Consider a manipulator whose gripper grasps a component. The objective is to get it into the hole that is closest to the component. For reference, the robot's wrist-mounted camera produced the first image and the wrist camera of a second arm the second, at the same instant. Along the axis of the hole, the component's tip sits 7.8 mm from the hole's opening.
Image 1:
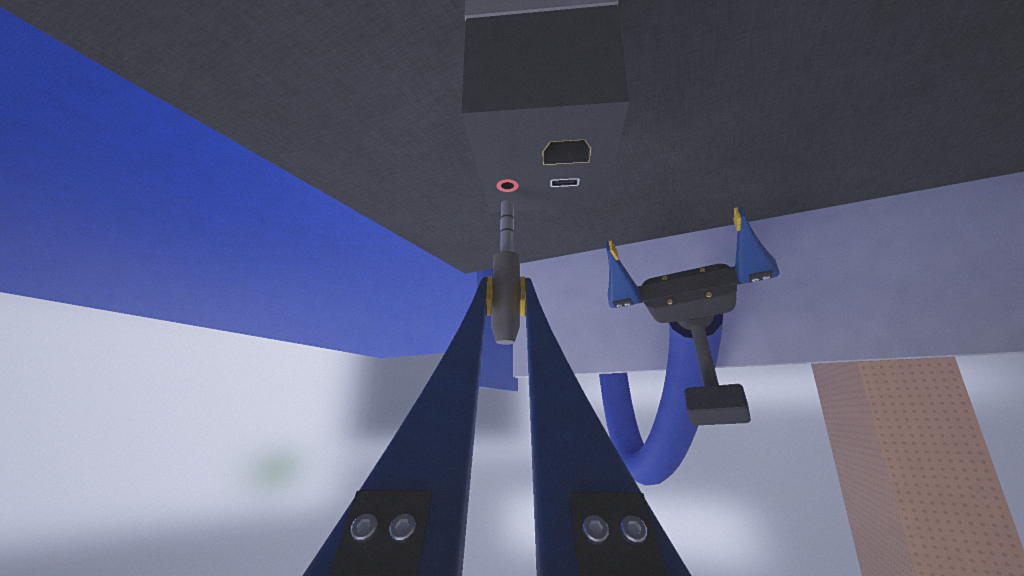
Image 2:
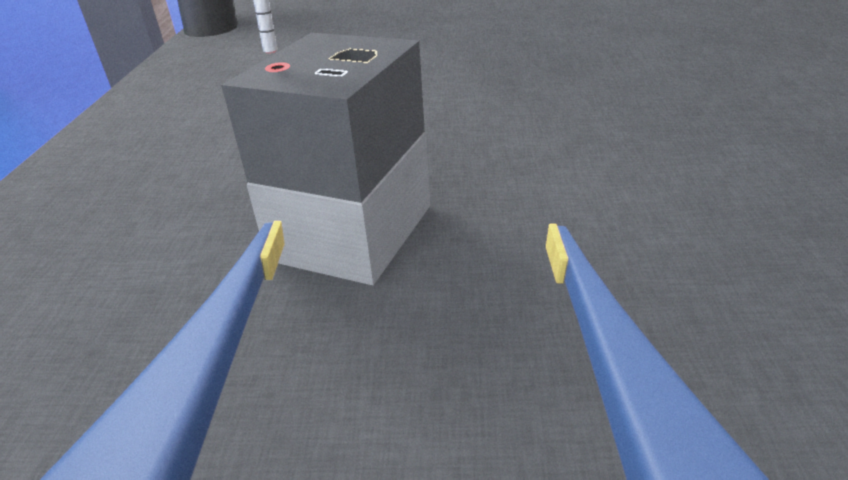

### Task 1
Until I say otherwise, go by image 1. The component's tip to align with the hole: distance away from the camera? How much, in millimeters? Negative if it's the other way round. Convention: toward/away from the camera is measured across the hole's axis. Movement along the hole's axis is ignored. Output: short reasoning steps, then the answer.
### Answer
Image 1: tip at (507, 202), hole at (507, 185)
Image 2: tip at (270, 51), hole at (277, 67)
Let g be the gap along the axis, d the offset away from image 1's camera, and s the offset to the right in image 1
s ≈ 0.0 mm
In image 1 it looks 7.8 mm out along the axis: 0.84 g + 0.54 d = 7.8
In image 2 it looks 6.9 mm out along the axis: 0.95 g - 0.23 d - 0.22 s = 6.9
Solving: g = 7.8 mm, d = 2.3 mm
=> -2.3

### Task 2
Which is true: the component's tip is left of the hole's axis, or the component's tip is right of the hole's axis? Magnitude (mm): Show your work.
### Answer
Tip at (507, 202), hole at (507, 185)
Gap along the axis ≈ 7.8 mm
Pushed straight in, it lands at (507, 188)
Its miss has a component of 0.0 px right
Scale that way ≈ 2.01 px/mm
Offset = 0.0 / 2.01 = 0.0 mm
=> 0.0 mm

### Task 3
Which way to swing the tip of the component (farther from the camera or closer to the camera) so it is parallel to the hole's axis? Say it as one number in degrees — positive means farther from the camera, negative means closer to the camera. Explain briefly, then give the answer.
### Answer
If it were straight, the component would be seen about 59° from end-on
It's seen about 57° from end-on
Its tail end leans 59 - 57 = 2° closer to the camera, so its tip points farther from the camera
=> -2

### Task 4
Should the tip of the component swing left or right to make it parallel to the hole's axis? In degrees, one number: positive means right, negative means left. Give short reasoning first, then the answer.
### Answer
Tip at (507, 202)
50 mm back along its center line: (506, 297)
If it were straight, that would be at (507, 298)
The difference has a component of 1.3 px left
At about 2.21 px/mm, that's 1.3 / 2.21 = 0.6 mm
Its tail end leans asin(0.6 / 50) = 1° that way, so its tip points right
=> -1

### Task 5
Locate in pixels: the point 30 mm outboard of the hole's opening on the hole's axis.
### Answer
(507, 240)

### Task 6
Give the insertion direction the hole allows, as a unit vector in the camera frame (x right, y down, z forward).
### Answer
[0.00, -0.95, 0.31]

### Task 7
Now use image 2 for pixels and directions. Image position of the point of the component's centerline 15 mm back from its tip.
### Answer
(264, 16)

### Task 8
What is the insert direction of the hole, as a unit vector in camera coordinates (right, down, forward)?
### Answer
[0.06, 0.81, 0.59]

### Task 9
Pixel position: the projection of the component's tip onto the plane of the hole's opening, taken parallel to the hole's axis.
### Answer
(274, 69)
